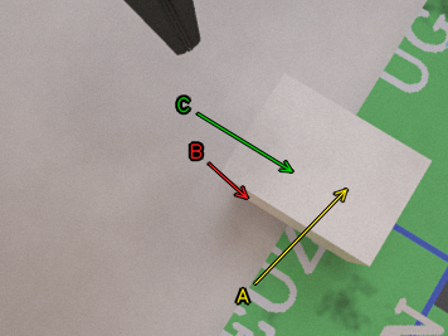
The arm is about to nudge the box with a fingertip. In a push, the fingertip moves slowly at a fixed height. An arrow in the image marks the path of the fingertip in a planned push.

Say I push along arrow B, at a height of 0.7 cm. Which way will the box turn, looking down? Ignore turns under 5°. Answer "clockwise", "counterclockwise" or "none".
counterclockwise
